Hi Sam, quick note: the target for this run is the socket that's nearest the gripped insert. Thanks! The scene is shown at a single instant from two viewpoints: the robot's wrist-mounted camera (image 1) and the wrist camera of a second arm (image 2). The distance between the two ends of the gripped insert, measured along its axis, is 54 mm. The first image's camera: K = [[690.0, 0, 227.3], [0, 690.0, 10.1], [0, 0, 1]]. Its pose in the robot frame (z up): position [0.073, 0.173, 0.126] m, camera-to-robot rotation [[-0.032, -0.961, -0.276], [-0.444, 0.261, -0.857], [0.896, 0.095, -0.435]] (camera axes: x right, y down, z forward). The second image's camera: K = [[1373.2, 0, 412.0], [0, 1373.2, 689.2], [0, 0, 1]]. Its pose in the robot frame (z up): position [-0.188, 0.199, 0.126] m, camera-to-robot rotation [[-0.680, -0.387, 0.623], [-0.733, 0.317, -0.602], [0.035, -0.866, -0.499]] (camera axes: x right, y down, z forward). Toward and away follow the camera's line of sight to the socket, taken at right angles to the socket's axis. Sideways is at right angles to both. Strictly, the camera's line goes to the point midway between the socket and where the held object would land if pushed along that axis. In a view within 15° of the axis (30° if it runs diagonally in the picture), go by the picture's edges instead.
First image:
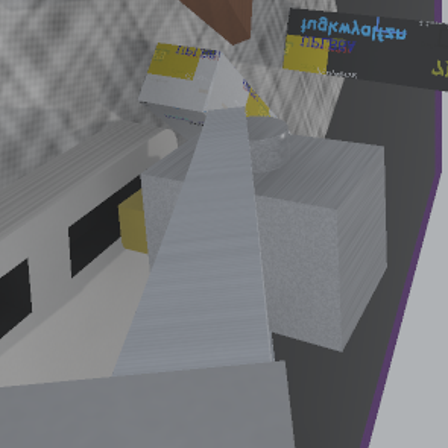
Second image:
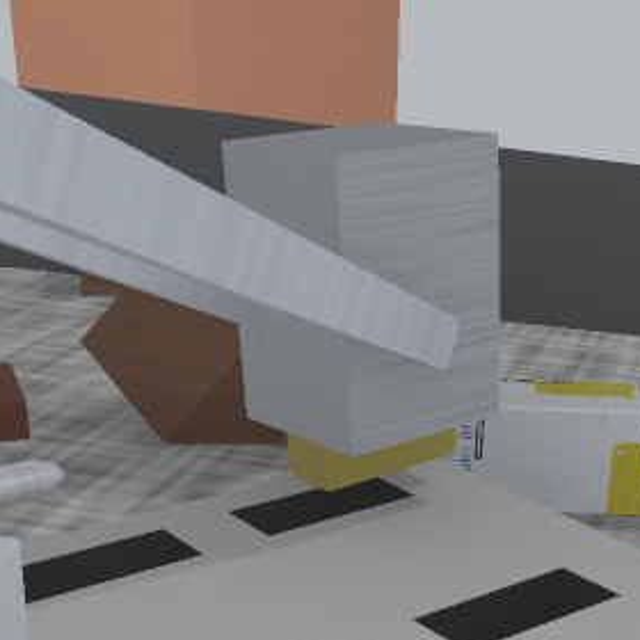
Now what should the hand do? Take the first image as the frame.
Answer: Tilt the gripped insert's rear end 2° down in the image and 4° away from the camera, pivoting on its leading end. Shift the gripped insert 7.0 mm down in the image and 9.3 mm towards the camera. Then guide it straight in.
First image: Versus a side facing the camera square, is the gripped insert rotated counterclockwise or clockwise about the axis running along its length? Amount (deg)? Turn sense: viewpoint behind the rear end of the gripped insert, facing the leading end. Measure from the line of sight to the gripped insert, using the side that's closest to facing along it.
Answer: 31° counterclockwise
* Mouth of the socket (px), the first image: (112, 219)
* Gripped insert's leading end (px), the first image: (153, 199)
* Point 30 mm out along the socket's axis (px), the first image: (226, 251)
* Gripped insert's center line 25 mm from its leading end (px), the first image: (243, 217)
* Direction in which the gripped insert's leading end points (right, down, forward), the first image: [-0.88, -0.04, 0.48]
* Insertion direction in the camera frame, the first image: [-0.90, -0.09, 0.43]
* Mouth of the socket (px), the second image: (323, 503)
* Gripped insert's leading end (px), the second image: (374, 465)
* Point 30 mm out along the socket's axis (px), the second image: (323, 329)
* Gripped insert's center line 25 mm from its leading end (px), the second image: (367, 321)
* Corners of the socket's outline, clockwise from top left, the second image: (227, 512), (371, 474), (415, 495), (269, 536)
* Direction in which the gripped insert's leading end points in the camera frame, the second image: [0.03, 0.88, 0.47]
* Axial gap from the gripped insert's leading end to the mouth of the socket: 4.2 mm
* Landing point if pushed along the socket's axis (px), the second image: (374, 488)
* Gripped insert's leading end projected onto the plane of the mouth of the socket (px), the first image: (139, 195)
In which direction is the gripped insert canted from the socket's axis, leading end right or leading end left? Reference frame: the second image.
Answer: Right
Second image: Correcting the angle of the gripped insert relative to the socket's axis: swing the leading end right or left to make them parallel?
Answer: Left
